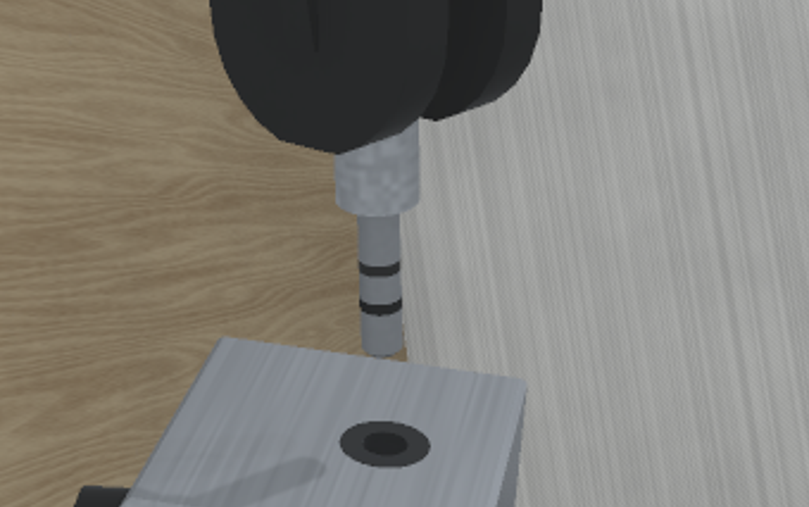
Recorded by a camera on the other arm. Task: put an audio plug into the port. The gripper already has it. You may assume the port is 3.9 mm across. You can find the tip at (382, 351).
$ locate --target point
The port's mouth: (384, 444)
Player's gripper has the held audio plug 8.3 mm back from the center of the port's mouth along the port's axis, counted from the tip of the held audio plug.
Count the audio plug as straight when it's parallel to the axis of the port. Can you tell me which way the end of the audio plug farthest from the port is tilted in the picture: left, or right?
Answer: Left

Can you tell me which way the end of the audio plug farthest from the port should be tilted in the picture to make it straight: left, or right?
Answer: Right

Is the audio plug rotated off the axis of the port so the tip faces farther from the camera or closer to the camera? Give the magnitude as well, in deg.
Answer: 1 degree farther

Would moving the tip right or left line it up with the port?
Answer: right

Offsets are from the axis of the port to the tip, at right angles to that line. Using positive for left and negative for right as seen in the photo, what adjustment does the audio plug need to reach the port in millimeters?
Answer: -0.8 mm

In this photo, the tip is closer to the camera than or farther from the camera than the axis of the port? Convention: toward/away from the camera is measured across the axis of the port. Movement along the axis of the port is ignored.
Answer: farther

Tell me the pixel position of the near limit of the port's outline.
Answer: (384, 456)

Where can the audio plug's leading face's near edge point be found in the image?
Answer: (381, 358)

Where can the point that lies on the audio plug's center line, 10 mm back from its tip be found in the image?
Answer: (379, 243)

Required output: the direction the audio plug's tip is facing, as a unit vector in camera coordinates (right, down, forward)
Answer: [0.01, 0.94, 0.33]

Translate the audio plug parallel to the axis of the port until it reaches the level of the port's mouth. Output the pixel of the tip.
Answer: (375, 438)

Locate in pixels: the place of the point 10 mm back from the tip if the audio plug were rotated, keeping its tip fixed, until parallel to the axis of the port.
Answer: (390, 242)
